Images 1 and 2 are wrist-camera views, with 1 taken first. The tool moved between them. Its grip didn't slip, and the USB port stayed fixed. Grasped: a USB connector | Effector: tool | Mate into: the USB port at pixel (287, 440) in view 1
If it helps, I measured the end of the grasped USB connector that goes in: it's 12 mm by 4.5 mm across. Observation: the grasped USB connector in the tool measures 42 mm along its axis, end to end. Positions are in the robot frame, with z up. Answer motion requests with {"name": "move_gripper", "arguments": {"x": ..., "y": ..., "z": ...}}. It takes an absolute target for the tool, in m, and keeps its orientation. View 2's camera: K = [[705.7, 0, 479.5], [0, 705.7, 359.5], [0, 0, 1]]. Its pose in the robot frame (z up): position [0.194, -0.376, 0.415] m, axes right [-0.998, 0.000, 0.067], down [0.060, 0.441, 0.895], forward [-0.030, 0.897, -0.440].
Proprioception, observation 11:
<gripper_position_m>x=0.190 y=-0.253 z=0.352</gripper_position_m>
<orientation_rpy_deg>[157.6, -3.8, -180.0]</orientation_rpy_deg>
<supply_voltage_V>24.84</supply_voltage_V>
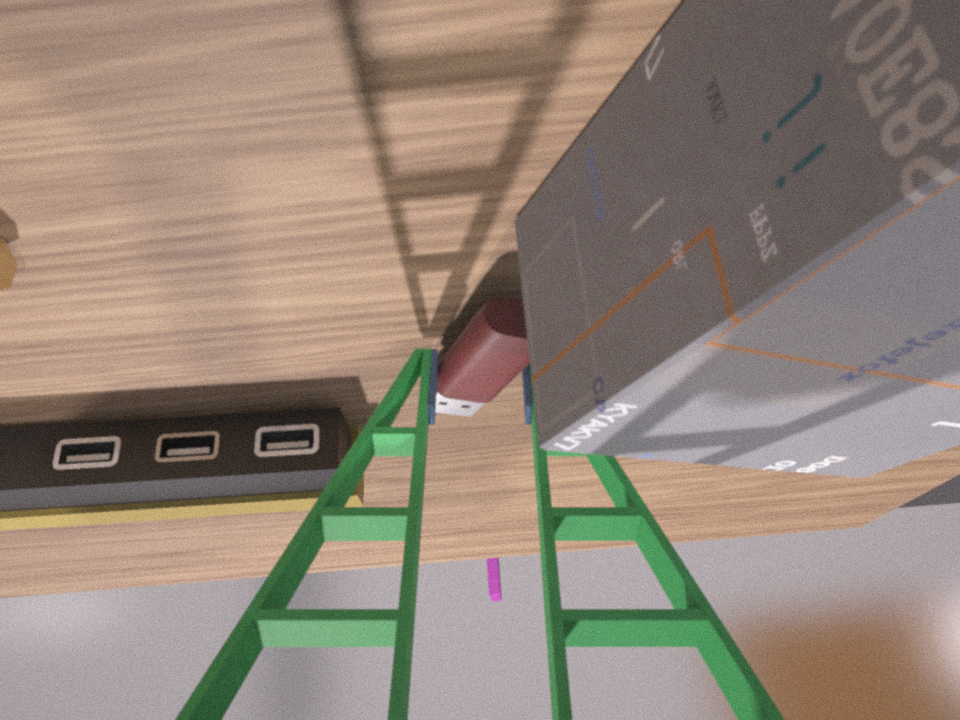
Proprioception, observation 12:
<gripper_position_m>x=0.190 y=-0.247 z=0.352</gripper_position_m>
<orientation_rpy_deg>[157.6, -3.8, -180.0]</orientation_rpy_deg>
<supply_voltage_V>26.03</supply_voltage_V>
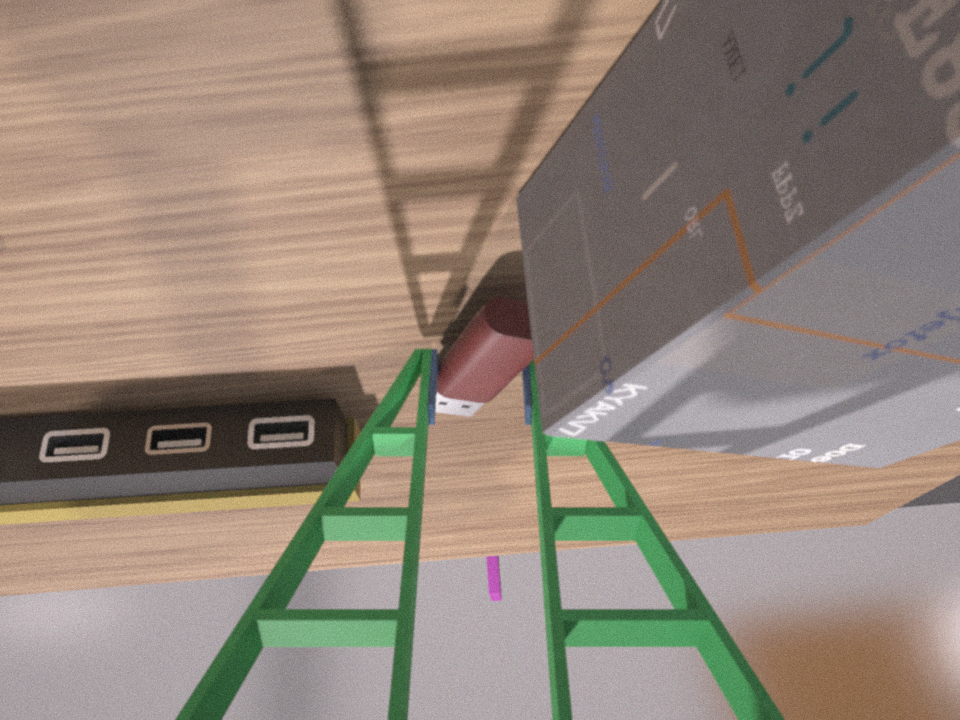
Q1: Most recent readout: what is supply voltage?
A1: 26.03 V
